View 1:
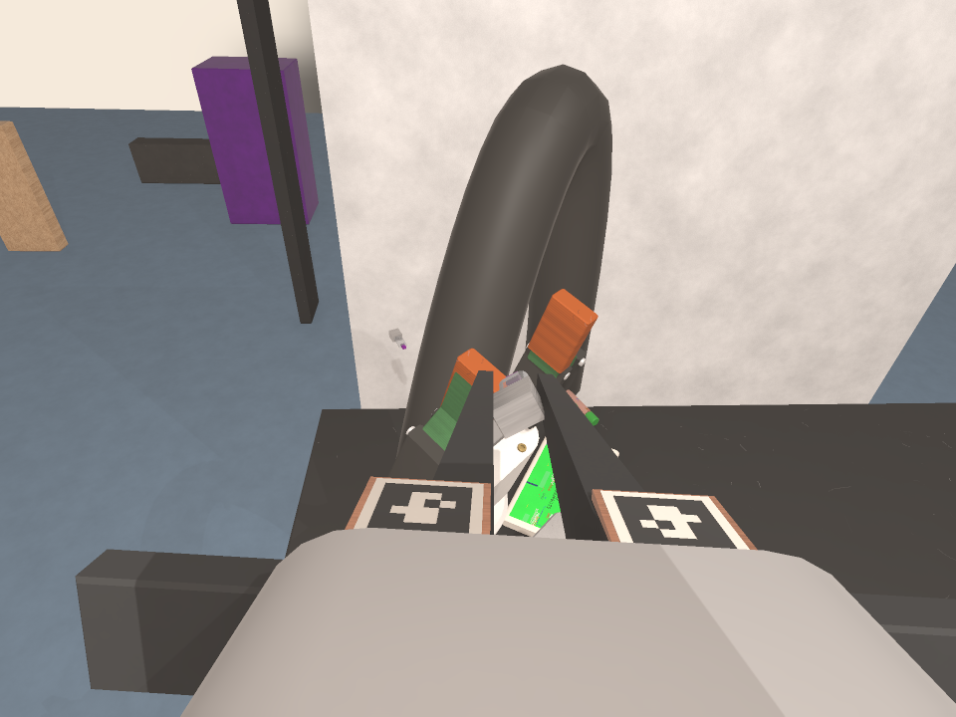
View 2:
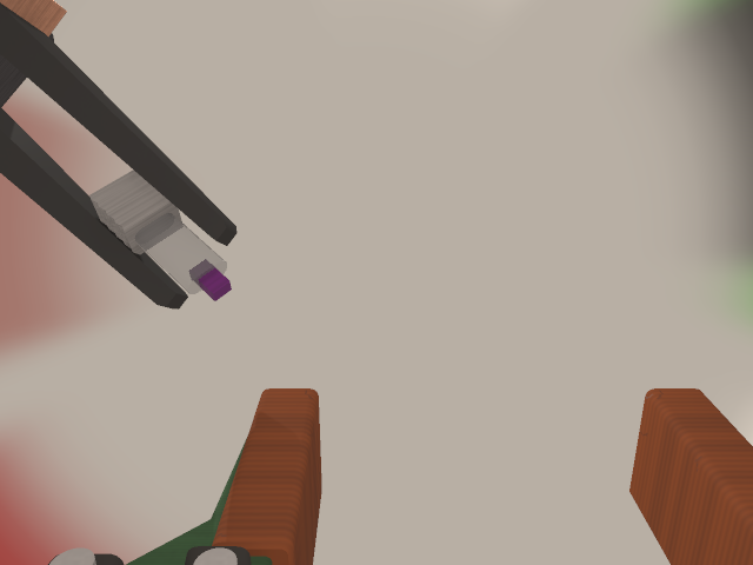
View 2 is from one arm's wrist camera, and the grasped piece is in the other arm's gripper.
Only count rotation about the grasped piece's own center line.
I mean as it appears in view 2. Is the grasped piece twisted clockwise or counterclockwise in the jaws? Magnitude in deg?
Clockwise, 32°

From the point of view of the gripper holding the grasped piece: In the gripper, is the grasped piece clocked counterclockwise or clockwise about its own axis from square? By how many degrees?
Counterclockwise, 32°

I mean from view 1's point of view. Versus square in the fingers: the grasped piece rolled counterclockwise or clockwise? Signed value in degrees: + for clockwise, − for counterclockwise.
-32

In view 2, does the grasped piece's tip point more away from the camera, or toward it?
Toward

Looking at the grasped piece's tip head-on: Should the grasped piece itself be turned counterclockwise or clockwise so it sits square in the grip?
Counterclockwise
